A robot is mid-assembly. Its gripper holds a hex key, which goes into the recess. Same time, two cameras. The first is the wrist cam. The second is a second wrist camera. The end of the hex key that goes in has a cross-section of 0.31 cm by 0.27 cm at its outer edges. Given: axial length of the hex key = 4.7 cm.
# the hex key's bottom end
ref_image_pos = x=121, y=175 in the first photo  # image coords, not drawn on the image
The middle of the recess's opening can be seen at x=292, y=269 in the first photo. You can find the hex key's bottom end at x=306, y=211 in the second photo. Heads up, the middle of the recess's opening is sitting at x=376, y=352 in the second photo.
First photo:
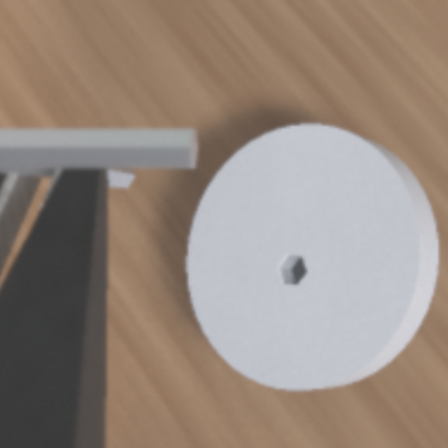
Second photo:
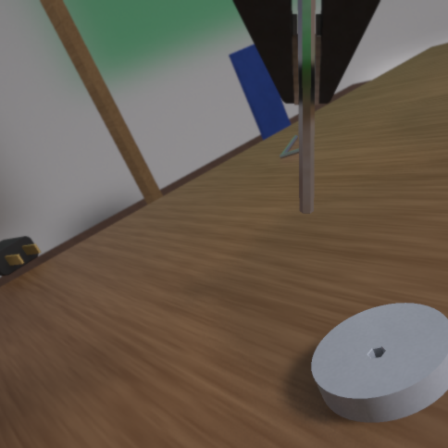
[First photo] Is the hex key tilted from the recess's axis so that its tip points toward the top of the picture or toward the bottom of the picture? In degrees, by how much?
up, 1°
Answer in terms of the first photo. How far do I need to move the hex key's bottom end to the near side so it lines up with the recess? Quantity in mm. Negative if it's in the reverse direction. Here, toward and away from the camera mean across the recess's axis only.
5.2
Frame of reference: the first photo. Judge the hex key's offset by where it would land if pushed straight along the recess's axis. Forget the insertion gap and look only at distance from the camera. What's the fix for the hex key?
Move it toward the camera.
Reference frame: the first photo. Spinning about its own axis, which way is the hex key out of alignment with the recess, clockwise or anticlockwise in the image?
It's out anticlockwise.
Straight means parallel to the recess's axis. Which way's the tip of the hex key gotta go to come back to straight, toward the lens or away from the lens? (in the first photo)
Toward
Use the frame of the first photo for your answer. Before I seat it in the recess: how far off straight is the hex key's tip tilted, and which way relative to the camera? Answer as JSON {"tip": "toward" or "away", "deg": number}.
{"tip": "away", "deg": 21}
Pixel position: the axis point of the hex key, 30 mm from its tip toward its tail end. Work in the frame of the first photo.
x=37, y=159
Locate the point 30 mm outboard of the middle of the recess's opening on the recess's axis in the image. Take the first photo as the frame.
x=167, y=258
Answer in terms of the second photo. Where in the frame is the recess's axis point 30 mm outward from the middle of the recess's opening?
x=331, y=235
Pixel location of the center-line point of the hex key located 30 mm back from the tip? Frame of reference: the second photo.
x=306, y=63
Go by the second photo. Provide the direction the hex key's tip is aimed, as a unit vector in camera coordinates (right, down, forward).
[0.00, 0.88, 0.48]
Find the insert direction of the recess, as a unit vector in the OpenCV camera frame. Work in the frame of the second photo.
[0.35, 0.85, 0.39]
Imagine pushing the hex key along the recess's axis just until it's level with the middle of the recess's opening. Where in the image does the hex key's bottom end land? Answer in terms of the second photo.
x=355, y=336
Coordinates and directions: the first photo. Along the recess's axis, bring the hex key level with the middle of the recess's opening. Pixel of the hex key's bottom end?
x=266, y=203
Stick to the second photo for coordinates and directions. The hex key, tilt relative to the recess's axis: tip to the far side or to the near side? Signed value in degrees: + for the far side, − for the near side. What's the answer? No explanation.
7
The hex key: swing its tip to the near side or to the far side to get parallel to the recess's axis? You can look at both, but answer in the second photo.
near side
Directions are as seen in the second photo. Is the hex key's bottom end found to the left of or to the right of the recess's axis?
left
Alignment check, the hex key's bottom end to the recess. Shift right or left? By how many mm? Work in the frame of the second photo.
right, 3.1 mm
